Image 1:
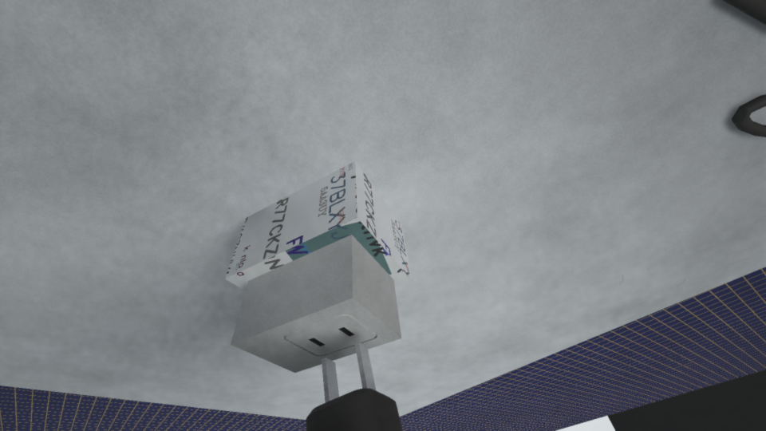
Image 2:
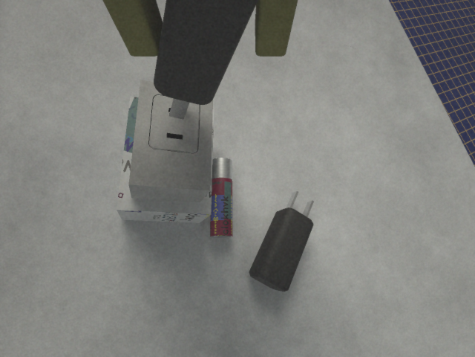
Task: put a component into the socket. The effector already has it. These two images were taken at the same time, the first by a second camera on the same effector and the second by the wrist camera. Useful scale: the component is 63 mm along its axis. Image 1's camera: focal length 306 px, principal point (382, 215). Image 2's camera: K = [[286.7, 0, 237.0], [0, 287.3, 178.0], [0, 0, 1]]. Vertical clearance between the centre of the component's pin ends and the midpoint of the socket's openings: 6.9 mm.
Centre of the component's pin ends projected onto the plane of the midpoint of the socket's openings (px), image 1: (344, 332)
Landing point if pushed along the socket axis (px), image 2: (176, 112)
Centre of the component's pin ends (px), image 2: (177, 105)
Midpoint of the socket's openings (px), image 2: (175, 123)
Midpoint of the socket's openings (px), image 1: (331, 337)

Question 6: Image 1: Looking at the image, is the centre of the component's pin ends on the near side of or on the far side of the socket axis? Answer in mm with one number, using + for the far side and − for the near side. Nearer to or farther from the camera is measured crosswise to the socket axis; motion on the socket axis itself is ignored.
-3

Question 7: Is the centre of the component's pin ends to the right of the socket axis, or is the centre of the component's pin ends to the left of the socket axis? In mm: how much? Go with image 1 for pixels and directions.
Right, 5 mm

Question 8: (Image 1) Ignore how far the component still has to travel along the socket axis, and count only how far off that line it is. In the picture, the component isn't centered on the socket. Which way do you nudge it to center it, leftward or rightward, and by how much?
Leftward, 5 mm

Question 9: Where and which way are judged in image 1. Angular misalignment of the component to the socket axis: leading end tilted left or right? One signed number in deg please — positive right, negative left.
-8.3

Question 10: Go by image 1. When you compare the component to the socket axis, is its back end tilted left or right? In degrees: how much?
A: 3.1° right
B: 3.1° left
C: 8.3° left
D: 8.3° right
D
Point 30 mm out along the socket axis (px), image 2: (183, 86)
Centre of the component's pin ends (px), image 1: (344, 352)
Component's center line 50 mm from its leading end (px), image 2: (208, 1)
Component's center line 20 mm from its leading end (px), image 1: (354, 420)

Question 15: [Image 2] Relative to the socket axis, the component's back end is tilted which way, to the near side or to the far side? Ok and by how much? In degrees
Far side, 7.9°

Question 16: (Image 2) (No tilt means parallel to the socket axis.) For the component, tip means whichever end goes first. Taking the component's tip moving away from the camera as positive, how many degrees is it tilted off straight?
-7.9°
